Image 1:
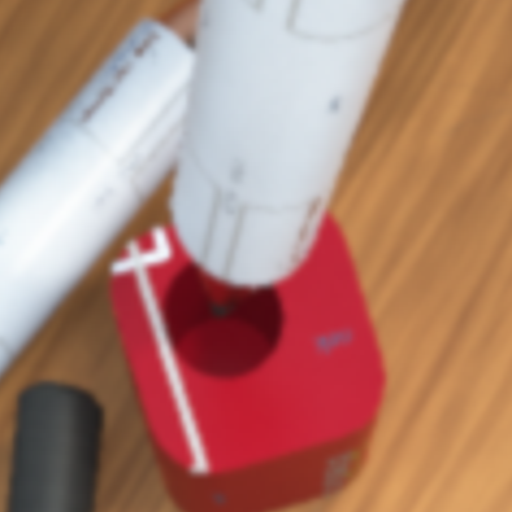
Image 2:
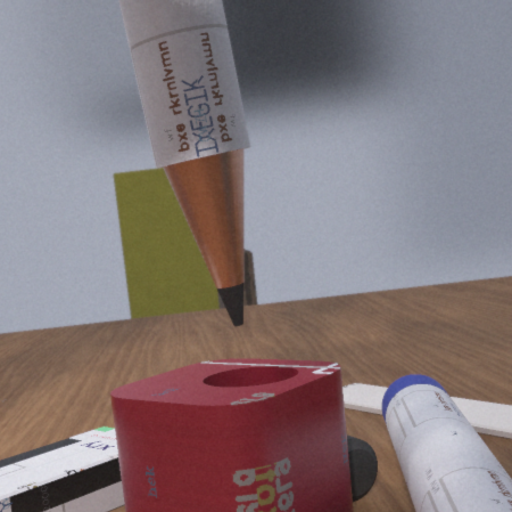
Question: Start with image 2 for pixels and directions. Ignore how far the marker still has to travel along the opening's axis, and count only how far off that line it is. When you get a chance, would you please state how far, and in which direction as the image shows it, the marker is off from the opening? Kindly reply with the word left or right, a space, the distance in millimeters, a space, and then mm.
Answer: left 1 mm
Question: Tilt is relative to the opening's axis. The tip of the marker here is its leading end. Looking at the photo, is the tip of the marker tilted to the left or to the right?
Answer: To the right.
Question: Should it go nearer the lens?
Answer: Yes
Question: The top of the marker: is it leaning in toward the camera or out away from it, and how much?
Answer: In toward the camera, 4 degrees
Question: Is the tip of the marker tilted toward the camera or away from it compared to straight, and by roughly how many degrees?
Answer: Away from the camera, 4°
